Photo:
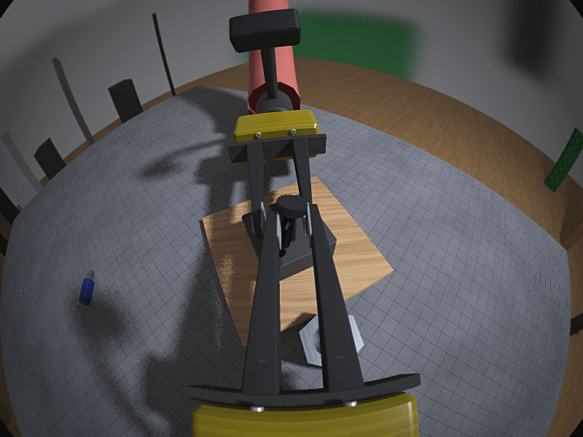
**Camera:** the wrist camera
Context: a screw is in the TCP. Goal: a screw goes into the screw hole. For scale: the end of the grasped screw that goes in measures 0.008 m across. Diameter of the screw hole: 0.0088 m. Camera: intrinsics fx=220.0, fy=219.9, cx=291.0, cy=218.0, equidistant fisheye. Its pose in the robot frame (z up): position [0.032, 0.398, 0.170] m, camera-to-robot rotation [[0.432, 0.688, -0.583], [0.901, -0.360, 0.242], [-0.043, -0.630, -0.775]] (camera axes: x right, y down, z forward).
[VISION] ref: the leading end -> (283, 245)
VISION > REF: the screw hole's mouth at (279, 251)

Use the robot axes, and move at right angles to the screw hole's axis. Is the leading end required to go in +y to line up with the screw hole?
No

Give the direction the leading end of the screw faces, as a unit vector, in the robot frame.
[0.18, -0.32, -0.93]

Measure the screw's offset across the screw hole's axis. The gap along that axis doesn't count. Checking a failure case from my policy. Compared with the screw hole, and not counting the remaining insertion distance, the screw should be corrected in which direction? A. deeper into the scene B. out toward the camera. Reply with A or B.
A

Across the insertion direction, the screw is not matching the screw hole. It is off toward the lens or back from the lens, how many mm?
Toward the lens, 3.2 mm.

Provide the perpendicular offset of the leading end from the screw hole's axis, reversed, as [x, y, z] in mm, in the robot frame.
[-4.2, -2.9, 0.0]

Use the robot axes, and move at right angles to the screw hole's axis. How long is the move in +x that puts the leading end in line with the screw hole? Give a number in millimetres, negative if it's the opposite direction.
-4.2

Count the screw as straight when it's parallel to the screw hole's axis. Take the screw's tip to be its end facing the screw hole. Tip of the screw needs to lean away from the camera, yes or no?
Yes

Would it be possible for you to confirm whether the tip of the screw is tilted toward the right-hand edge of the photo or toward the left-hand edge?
It is tilted toward the left-hand edge.

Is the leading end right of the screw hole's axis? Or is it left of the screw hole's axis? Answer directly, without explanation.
Right

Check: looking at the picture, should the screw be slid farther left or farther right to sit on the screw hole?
Farther left

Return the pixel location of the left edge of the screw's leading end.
(278, 244)

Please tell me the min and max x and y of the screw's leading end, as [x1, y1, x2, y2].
[278, 241, 289, 248]

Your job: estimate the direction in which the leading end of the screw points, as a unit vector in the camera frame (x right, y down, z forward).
[-0.18, 0.83, 0.54]

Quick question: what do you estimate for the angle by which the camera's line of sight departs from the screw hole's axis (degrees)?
31°

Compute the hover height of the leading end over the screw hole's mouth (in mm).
13.0 mm

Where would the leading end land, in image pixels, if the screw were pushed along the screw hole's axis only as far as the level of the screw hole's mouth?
(285, 254)

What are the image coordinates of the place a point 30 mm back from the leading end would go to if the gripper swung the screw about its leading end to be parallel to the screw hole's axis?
(279, 217)

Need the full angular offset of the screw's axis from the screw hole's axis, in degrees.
22°
